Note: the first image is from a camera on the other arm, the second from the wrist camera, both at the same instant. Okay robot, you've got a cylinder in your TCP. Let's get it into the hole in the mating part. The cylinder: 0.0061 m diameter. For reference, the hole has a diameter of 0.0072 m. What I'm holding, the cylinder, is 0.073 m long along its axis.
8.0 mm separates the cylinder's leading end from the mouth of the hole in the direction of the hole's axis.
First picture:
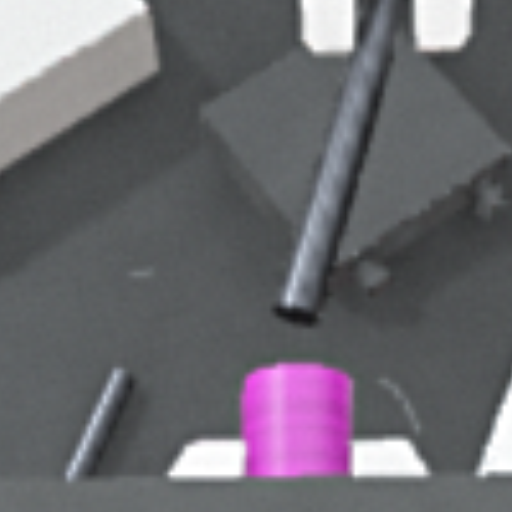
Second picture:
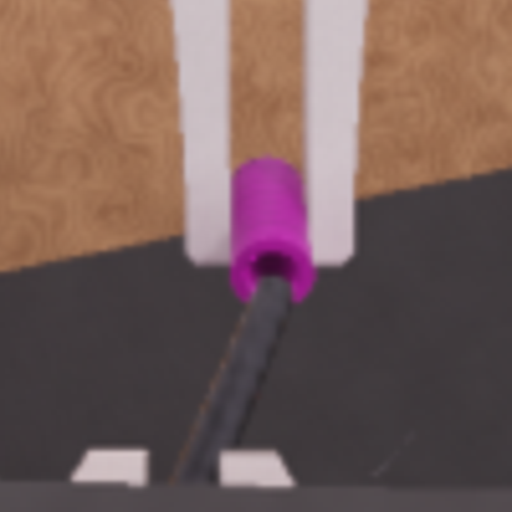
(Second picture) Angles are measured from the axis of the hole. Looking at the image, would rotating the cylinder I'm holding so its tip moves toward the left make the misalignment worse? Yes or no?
No

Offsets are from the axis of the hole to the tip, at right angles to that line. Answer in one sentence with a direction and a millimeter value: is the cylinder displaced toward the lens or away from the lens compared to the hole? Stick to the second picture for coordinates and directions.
It is displaced 2.0 mm toward the lens.
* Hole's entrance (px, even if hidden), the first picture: (297, 383)
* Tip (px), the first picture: (296, 315)
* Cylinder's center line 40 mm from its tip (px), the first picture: (372, 51)
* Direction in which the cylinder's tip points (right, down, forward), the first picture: [-0.26, 0.85, -0.46]
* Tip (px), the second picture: (275, 293)
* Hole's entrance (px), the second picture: (272, 274)
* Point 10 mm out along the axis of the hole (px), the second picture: (275, 313)
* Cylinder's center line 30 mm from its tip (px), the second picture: (220, 425)
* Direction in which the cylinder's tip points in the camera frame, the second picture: [0.27, -0.47, 0.84]
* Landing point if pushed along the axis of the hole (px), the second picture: (272, 263)
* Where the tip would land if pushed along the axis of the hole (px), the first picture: (296, 377)
